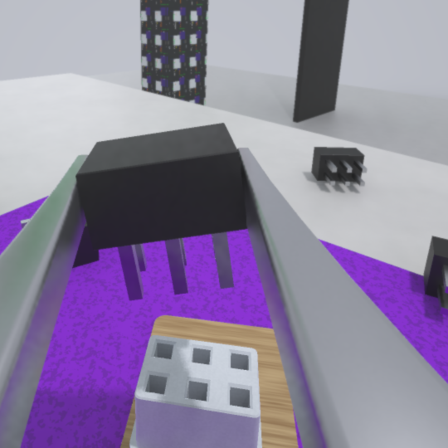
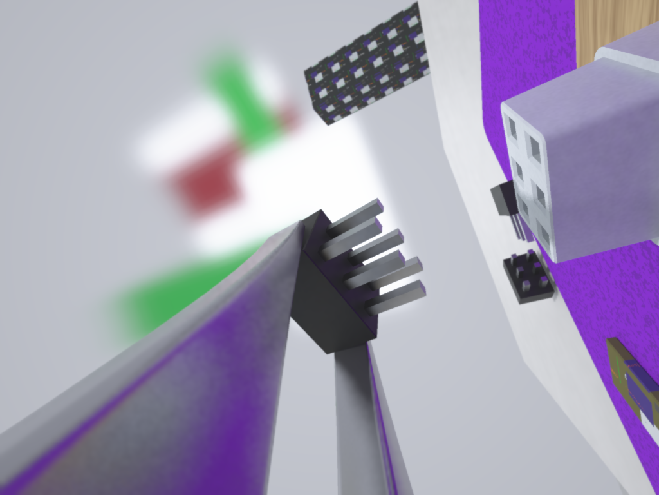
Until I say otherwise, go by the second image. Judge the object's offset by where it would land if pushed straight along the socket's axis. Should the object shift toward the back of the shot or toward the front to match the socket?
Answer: Toward the front

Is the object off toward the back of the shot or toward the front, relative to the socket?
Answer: Toward the back

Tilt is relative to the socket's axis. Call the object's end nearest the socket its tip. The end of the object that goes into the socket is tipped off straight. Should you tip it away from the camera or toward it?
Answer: away

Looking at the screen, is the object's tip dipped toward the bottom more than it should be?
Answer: No

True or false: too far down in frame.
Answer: True
